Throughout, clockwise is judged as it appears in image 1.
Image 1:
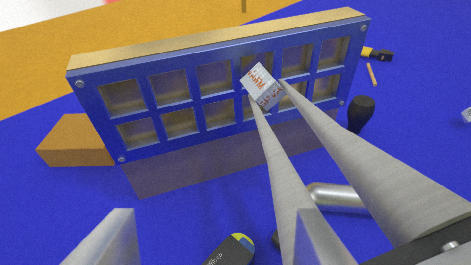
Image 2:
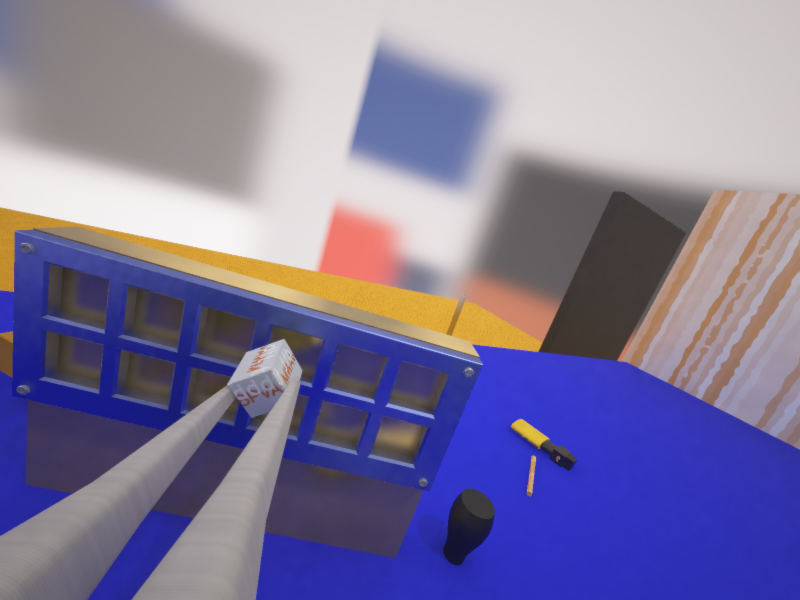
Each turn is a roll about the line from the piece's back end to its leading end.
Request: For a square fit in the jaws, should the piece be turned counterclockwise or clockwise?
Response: Clockwise
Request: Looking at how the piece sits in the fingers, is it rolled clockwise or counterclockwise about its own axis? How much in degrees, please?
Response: Counterclockwise, 18.7°
